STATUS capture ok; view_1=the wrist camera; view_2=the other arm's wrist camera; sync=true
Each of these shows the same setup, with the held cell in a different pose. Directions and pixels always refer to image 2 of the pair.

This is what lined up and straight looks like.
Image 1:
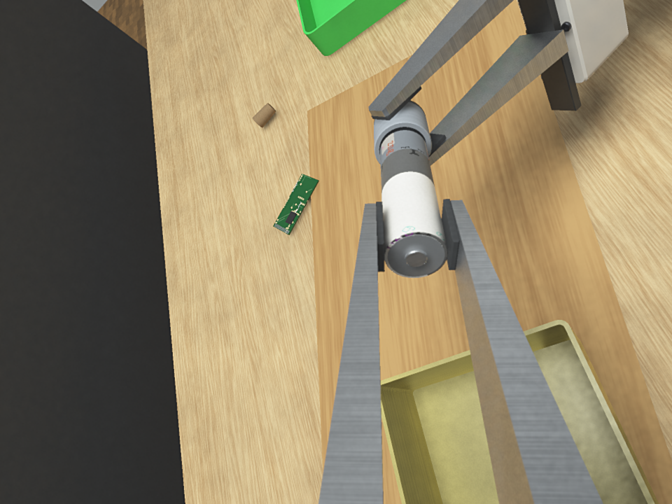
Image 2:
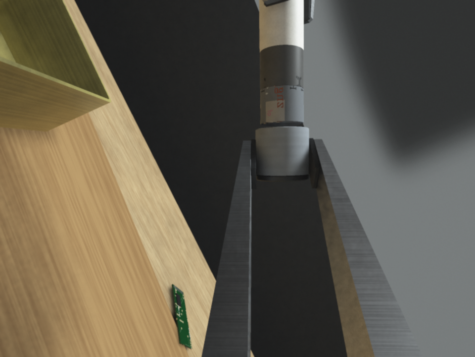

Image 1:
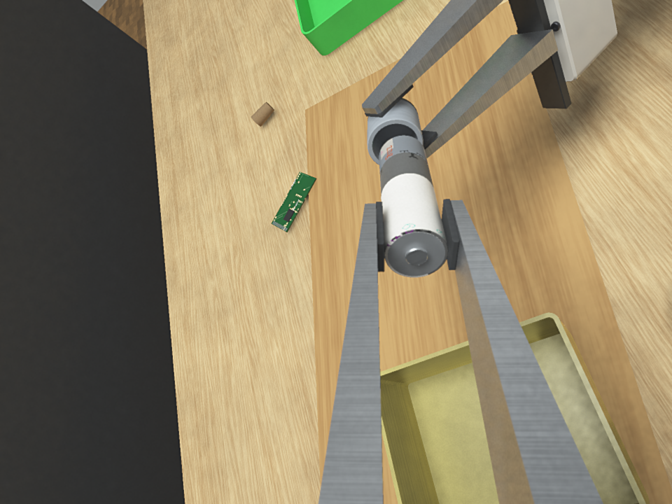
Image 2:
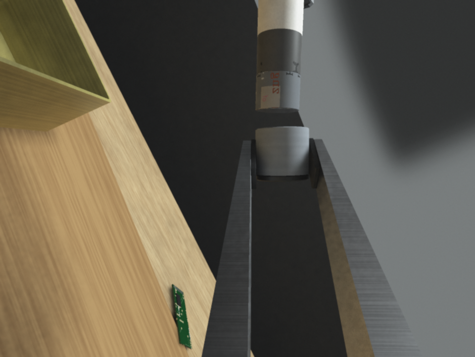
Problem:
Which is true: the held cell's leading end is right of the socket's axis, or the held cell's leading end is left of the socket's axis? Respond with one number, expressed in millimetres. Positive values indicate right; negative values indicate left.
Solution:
-2.3

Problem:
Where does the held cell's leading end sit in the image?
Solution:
[277, 110]

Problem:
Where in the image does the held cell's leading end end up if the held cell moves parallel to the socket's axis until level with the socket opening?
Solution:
[277, 128]

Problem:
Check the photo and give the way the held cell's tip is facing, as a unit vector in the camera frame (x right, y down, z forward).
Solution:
[-0.02, 0.99, 0.11]

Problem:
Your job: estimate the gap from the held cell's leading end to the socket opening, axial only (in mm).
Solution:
8.6 mm

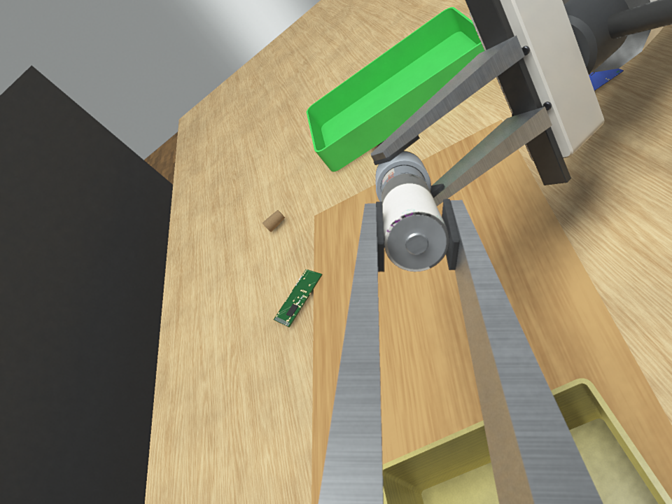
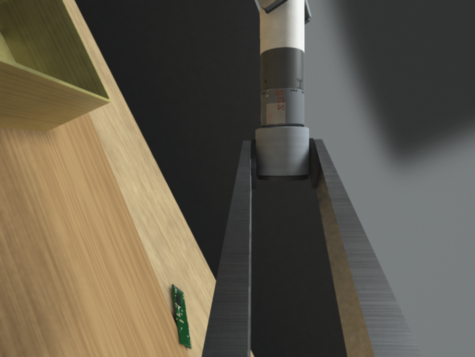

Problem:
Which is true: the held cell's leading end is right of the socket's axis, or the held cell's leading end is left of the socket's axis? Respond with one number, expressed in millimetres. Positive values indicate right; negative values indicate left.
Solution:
0.3

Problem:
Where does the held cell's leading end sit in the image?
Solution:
[282, 126]

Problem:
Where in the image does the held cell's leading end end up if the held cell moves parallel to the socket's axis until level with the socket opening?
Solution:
[282, 129]

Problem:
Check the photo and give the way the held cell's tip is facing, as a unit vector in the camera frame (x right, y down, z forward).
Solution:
[0.02, 1.00, 0.08]

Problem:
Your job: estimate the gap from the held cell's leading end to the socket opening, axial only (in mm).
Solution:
1.2 mm
